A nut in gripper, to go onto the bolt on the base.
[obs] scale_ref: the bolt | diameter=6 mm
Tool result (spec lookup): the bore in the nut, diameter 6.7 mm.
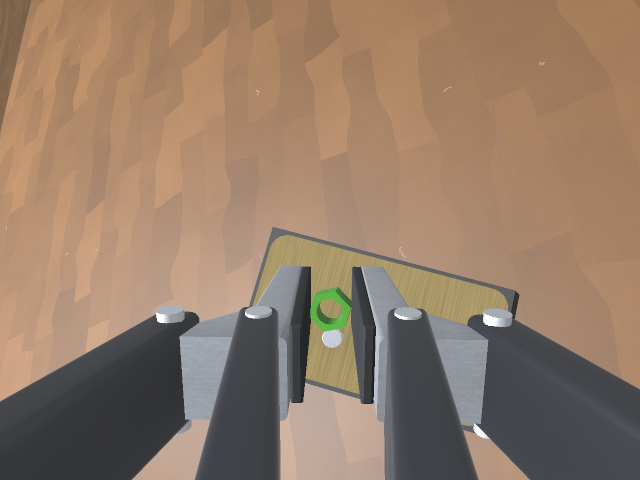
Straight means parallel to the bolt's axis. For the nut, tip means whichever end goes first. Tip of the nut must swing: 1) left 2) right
1
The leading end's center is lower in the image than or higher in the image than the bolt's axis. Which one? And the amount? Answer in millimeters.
higher, 8.6 mm
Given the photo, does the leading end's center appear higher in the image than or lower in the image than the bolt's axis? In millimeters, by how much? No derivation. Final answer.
higher, 8.6 mm
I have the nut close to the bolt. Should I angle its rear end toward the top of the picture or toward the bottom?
Top
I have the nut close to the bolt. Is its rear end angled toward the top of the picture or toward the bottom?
Bottom
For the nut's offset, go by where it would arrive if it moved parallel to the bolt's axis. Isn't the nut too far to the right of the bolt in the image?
Yes
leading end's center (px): (332, 306)
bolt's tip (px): (332, 338)
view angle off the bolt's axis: 2°
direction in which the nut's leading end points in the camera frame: [0.18, -0.15, 0.97]
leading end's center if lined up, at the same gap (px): (330, 339)
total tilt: 21°
